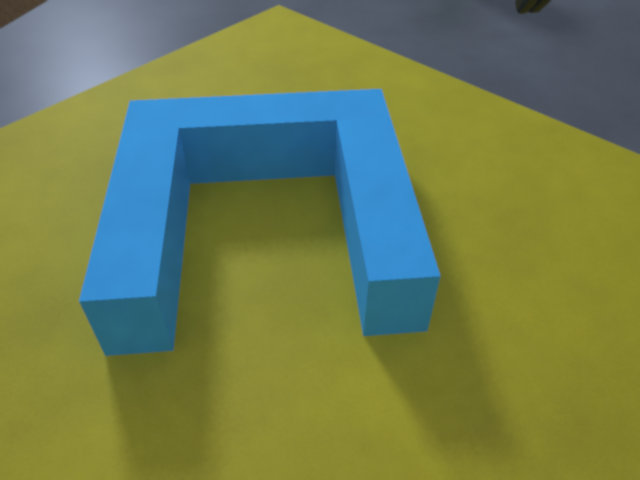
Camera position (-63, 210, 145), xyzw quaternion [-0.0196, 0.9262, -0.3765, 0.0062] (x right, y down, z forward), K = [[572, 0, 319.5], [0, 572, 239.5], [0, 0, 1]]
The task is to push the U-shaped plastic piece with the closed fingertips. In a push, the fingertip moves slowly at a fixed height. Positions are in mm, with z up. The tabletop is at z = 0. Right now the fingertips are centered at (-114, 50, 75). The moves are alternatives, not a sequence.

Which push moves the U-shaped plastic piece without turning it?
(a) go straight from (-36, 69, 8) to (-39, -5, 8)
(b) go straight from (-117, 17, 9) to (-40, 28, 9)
(a)

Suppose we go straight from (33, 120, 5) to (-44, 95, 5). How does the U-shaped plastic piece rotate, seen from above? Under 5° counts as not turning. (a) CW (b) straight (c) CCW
c

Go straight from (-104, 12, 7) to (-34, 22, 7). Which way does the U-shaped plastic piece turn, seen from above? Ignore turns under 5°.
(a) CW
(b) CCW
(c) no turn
b
